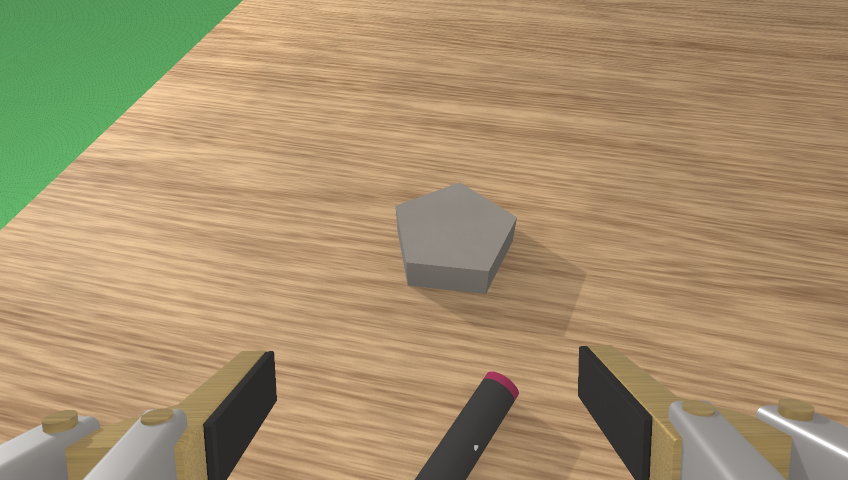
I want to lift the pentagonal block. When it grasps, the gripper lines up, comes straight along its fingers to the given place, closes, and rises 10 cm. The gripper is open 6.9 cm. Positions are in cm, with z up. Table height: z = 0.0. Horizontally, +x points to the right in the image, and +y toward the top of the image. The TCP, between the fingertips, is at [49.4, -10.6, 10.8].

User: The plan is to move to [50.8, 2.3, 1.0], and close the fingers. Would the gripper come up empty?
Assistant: No

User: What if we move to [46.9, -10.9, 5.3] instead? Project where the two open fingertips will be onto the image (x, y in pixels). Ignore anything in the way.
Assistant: [236, 469] and [462, 466]

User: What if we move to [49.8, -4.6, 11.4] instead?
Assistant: [326, 180] and [557, 176]
